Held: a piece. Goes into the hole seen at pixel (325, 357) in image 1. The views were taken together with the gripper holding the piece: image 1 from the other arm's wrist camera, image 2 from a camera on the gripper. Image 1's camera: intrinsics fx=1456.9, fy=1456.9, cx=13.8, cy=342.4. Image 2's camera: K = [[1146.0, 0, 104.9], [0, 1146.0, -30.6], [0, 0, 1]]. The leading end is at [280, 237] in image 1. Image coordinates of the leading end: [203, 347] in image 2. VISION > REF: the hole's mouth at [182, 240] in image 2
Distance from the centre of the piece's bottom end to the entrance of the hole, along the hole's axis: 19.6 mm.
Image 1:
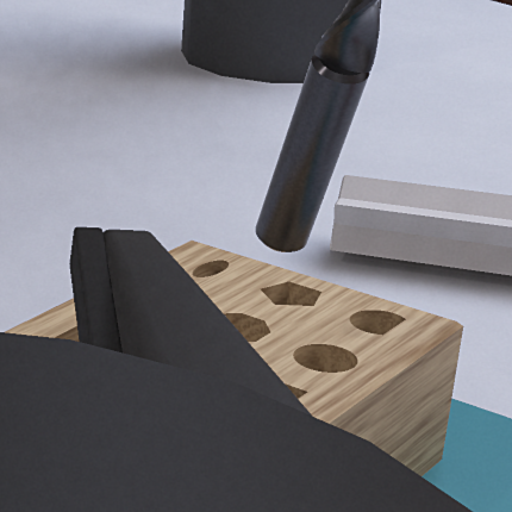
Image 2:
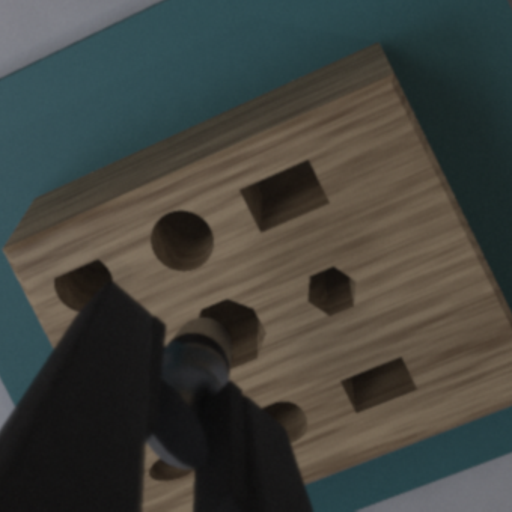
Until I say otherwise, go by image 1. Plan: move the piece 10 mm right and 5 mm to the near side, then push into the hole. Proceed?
Not yet. Tilt the piece's tail end 11.0° left and 18.1° to the far side, pivoting on its leading end. Then make that move, and push it straight in.
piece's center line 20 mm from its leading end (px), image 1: [311, 148]
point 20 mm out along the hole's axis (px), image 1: [337, 252]
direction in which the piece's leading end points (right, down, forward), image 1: [-0.13, 0.69, 0.71]
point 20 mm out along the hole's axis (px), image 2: [172, 286]
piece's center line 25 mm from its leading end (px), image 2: [197, 361]
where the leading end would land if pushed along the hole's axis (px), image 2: [210, 297]
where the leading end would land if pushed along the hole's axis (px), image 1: [270, 338]

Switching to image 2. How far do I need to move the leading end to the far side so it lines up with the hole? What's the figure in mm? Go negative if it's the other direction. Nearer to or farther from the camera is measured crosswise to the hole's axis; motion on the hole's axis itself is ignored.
-9
